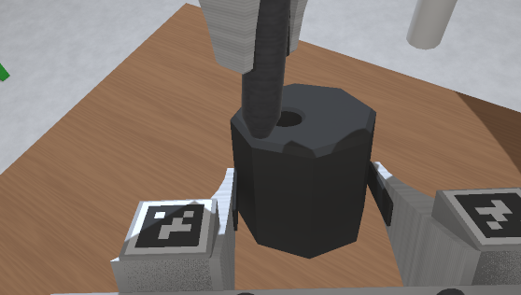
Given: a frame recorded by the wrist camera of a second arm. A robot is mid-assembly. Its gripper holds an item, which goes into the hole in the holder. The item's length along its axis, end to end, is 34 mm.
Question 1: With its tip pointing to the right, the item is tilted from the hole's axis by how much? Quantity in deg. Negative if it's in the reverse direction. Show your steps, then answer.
Tip at (260, 132)
20 mm back along its center line: (264, 48)
If it were straight, that would be at (256, 45)
The difference has a component of 8.5 px to the right
At about 5.19 px/mm, that's 8.5 / 5.19 = 1.6 mm
Its rear end leans asin(1.6 / 20) = 5° that way, so its tip points to the left
Final answer: -5
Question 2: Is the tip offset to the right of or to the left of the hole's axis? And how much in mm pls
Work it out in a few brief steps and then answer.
Tip at (260, 132), hole at (285, 116)
Gap along the axis ≈ 10.5 mm
Pushed straight in, it lands at (261, 170)
Its miss has a component of 24.5 px to the left
Scale that way ≈ 3.84 px/mm
Offset = 24.5 / 3.84 = 6.4 mm
Final answer: 6.4 mm left
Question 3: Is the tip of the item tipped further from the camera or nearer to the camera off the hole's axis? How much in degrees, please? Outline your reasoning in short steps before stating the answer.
If it were straight, the item would be seen about 58° from end-on
It's seen about 53° from end-on
Its rear end leans 58 - 53 = 5° nearer to the camera, so its tip points further from the camera
Final answer: 5° further
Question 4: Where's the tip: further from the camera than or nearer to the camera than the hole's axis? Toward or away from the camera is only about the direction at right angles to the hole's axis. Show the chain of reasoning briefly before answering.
Tip at (260, 132), hole at (285, 116)
Gap along the axis ≈ 10.5 mm
Pushed straight in, it lands at (261, 170)
Its miss has a component of 52.9 px nearer to the camera
Scale that way ≈ 2.09 px/mm
Offset = 52.9 / 2.09 = 25.3 mm
Final answer: nearer
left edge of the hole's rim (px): (268, 116)
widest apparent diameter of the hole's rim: 34 px
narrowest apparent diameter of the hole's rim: 17 px
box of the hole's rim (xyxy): [268, 108, 302, 125]
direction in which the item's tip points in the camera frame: [0.00, 0.81, 0.58]
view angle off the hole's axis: 60°
